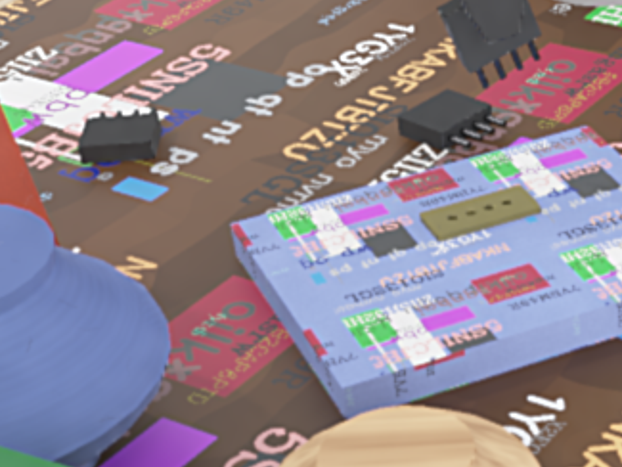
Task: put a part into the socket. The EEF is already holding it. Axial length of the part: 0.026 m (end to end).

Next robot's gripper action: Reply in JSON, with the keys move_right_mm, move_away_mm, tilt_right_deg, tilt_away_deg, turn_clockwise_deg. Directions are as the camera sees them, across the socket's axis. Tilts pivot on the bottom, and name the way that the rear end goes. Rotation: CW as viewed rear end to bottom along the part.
{"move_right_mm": -11.7, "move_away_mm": -23.1, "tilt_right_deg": 16, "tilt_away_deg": 8, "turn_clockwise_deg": -4}

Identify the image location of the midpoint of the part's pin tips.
(512, 73)

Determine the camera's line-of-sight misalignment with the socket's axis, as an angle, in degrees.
60.5

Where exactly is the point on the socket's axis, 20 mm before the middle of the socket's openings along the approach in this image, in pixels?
(472, 140)

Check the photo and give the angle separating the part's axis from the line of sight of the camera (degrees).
57.8

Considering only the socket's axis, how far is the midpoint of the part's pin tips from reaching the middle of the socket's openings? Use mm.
26.6 mm

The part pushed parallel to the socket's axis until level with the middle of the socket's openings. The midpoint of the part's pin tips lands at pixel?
(520, 163)
